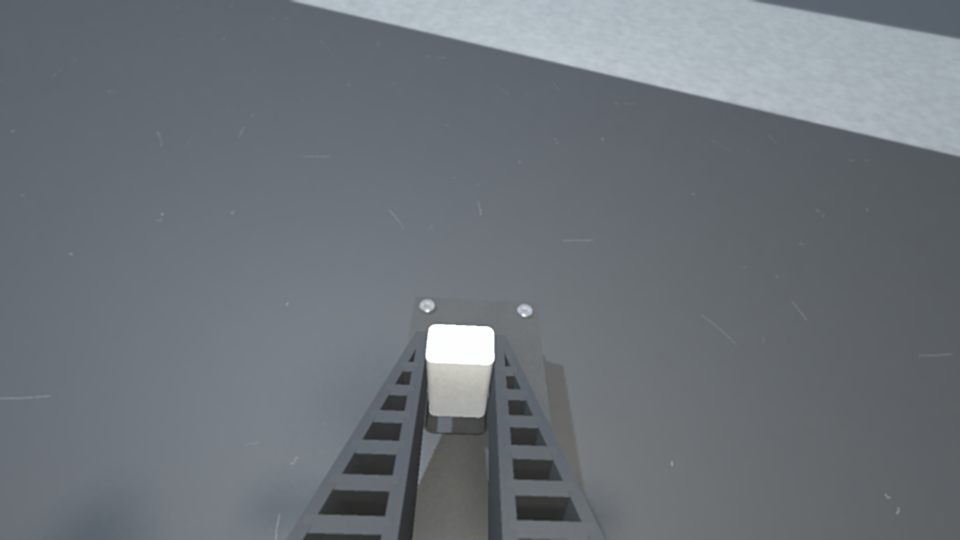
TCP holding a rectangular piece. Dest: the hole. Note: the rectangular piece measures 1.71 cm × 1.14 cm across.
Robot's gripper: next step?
It's lined up and straight, so push it straight in.
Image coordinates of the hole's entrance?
[456, 410]
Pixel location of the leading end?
[457, 398]
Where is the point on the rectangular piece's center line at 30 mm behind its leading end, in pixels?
[460, 345]
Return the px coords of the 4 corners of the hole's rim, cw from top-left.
[428, 389], [486, 392], [486, 432], [424, 430]
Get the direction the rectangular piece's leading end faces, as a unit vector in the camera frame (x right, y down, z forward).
[-0.06, 0.70, 0.71]
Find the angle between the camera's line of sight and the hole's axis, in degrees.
25°
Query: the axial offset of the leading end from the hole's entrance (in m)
0.007 m
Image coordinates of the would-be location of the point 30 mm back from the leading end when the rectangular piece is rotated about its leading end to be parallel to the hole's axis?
[460, 345]
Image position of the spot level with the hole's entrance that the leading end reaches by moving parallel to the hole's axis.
[457, 408]
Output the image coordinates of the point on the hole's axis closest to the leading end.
[457, 400]
